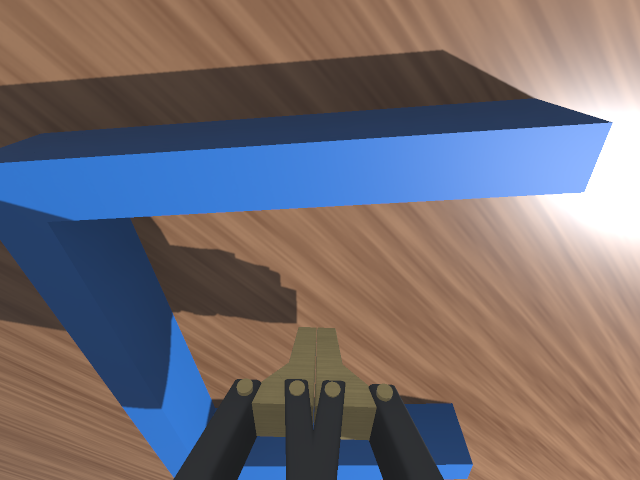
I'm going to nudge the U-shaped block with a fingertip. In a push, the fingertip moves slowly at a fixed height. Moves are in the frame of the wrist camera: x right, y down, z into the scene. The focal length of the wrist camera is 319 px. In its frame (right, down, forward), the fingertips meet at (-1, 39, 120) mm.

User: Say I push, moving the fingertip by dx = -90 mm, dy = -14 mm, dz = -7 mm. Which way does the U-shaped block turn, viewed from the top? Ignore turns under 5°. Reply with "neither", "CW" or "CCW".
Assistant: neither

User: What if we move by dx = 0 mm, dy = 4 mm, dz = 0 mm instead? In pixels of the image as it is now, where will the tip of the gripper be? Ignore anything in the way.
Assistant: (316, 354)

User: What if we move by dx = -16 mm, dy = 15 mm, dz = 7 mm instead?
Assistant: (276, 376)
